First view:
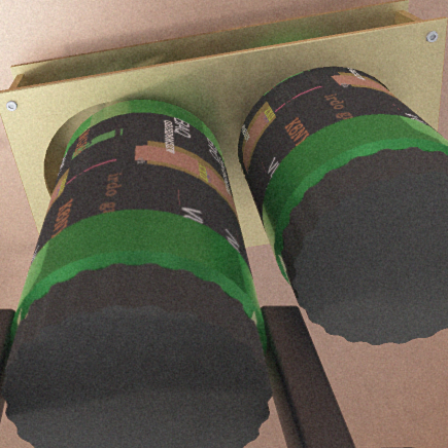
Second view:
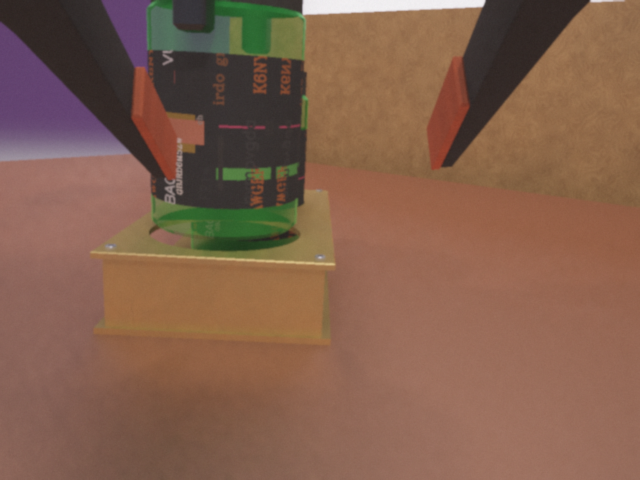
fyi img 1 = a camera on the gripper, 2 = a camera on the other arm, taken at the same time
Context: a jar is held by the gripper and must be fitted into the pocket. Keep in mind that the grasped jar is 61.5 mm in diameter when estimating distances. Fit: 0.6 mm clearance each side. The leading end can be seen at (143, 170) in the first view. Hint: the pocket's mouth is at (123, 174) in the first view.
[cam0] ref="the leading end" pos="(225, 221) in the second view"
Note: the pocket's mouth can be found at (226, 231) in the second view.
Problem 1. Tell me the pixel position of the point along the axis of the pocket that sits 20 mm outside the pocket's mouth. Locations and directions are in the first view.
(122, 203)
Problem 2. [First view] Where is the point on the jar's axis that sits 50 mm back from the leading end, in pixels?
(140, 257)
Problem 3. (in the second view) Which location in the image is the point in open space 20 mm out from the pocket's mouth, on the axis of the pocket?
(227, 184)
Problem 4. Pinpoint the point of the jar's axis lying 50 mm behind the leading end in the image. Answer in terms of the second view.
(227, 103)
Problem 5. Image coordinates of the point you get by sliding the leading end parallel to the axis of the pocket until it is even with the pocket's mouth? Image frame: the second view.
(225, 226)
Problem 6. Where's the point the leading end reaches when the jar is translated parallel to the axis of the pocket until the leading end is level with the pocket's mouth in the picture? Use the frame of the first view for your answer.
(143, 167)
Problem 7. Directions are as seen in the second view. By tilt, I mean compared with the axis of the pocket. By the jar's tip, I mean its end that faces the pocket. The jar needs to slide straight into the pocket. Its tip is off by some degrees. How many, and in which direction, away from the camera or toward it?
2 degrees, away from the camera.
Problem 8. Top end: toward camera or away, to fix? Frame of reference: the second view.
away
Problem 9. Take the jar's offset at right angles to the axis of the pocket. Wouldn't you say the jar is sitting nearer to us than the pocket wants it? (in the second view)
No
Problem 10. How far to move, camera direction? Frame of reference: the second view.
8 mm toward the camera.
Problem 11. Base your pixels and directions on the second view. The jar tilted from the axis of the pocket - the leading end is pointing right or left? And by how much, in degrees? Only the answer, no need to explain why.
0 degrees
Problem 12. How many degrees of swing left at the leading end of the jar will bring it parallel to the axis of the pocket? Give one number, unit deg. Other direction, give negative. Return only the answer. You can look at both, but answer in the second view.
0
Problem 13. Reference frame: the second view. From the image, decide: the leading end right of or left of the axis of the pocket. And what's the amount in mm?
0 mm
